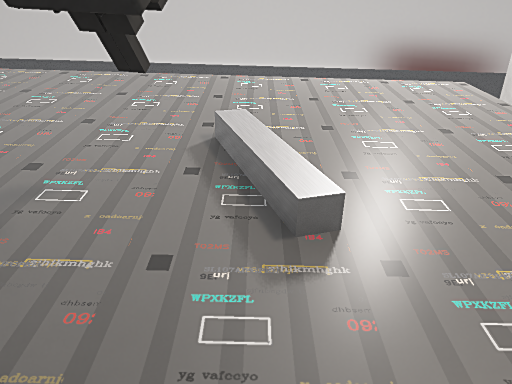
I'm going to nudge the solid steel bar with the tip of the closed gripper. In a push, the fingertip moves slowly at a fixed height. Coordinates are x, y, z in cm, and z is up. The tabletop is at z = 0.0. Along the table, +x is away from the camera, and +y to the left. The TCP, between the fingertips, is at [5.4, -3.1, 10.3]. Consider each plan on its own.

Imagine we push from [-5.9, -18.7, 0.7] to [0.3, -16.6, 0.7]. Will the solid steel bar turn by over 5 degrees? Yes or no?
No

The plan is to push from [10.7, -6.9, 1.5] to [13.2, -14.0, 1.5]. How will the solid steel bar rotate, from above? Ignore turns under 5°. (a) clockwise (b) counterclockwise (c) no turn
a

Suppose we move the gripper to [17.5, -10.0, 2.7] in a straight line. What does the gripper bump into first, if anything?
The solid steel bar

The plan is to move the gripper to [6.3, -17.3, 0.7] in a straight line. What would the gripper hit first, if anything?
The solid steel bar

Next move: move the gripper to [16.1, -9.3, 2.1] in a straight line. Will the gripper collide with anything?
Yes

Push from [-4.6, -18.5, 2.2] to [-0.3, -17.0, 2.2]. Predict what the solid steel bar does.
It slides along with almost no turn.
